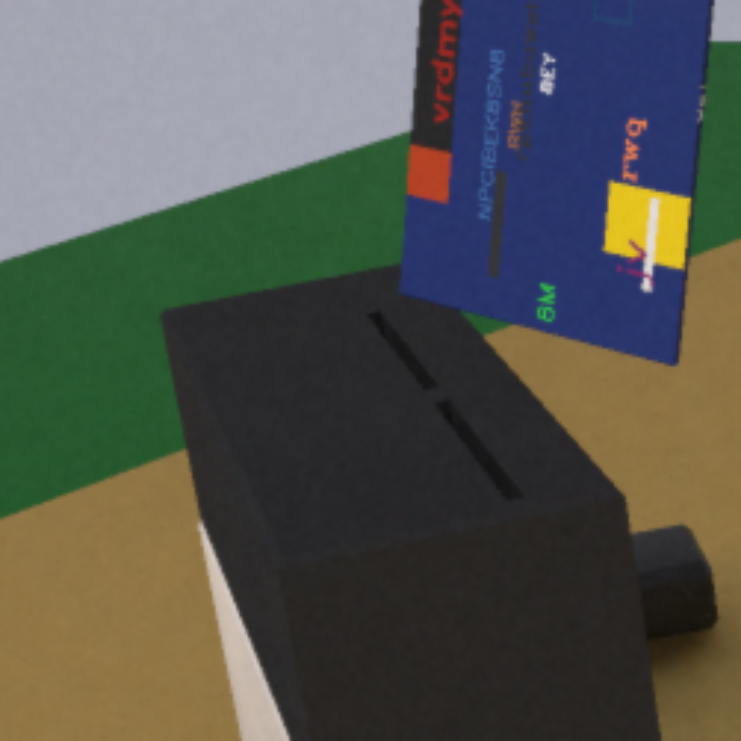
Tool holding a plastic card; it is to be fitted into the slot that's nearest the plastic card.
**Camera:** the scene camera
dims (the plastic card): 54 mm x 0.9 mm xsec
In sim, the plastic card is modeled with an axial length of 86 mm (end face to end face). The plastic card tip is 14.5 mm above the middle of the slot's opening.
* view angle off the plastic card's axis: 80°

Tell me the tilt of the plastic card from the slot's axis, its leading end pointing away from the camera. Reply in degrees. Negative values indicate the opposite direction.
-4
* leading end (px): (533, 328)
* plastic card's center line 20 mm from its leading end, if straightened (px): (511, 185)
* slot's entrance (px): (476, 445)

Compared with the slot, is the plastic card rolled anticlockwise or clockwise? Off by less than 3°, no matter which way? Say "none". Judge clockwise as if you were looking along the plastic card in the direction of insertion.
anticlockwise

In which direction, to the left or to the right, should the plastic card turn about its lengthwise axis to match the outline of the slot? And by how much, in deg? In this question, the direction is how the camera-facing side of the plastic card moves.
32° left

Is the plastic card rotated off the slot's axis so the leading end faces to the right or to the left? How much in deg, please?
14° left
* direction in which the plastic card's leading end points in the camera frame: [-0.09, 0.95, 0.29]
